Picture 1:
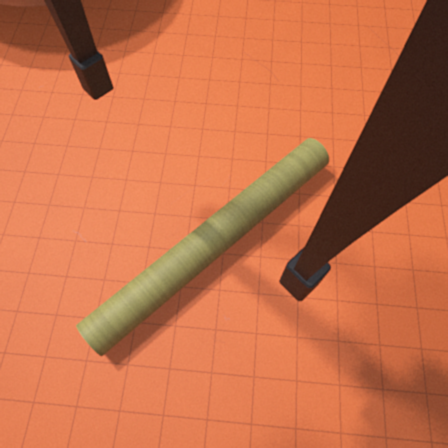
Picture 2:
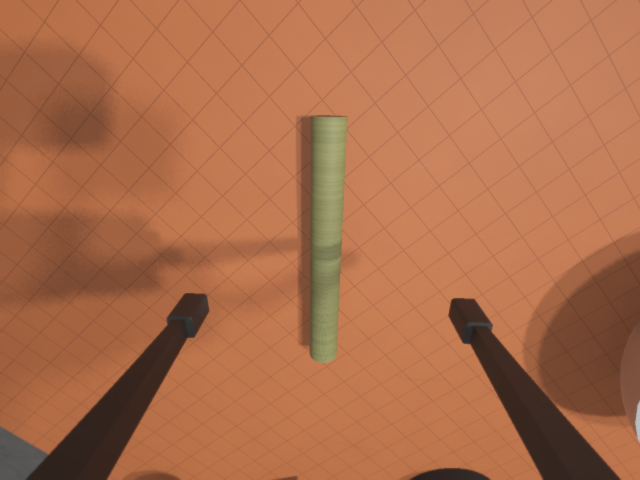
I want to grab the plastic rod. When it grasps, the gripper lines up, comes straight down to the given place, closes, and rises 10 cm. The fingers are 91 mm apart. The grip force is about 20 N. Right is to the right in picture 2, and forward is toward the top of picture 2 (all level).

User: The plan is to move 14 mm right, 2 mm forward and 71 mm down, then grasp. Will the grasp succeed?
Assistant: Yes

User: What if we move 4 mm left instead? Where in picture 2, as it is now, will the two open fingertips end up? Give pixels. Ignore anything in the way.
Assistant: (199, 302) and (439, 307)

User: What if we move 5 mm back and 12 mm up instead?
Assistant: (199, 334) and (457, 339)
